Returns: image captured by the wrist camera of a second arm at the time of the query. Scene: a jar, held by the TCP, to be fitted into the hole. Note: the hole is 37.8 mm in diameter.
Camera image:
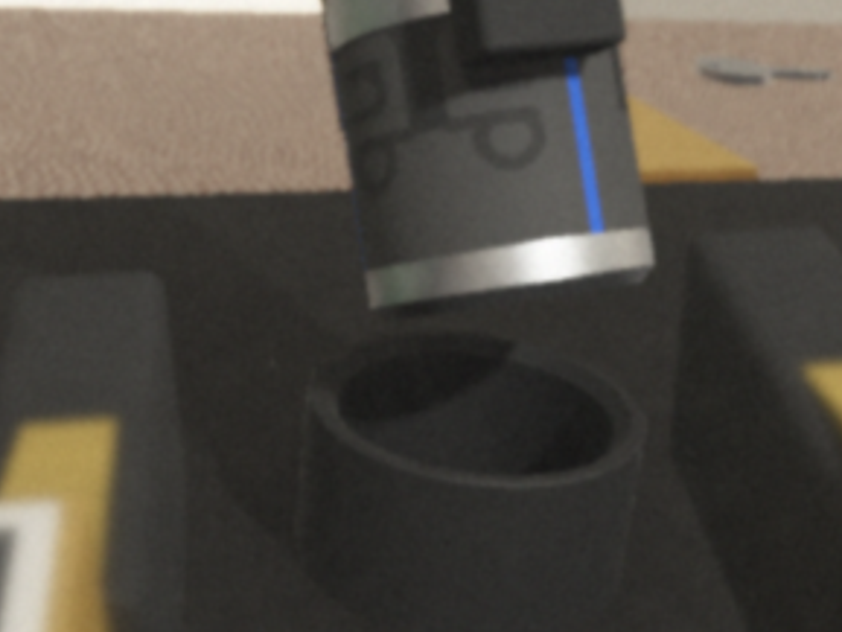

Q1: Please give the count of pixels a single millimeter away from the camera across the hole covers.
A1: 3.2

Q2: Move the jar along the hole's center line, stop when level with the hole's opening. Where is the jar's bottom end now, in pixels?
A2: (496, 427)

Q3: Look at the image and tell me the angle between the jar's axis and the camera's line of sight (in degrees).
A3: 90 degrees

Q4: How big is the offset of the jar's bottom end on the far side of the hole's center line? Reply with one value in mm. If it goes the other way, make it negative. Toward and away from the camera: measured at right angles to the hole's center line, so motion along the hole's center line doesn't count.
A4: -7.8

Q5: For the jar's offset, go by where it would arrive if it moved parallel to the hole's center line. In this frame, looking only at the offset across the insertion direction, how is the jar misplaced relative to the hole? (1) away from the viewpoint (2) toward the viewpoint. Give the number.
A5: 2

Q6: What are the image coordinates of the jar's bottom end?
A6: (513, 301)

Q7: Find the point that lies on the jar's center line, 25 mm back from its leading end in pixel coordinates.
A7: (483, 106)

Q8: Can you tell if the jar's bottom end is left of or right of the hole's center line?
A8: right

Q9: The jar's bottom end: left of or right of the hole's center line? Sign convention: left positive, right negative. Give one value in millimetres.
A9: -3.1

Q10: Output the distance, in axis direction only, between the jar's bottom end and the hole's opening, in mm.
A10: 17.8 mm

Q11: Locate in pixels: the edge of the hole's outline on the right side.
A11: (616, 418)

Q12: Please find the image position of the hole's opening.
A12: (477, 398)

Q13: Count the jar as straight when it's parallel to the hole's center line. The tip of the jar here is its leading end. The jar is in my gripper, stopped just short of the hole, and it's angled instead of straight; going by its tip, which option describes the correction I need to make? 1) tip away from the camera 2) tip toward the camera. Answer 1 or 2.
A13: 1

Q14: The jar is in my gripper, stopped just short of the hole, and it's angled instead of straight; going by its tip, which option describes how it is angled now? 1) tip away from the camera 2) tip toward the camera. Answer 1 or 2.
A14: 2

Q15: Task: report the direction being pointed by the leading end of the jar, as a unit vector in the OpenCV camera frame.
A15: [0.15, 0.99, -0.04]
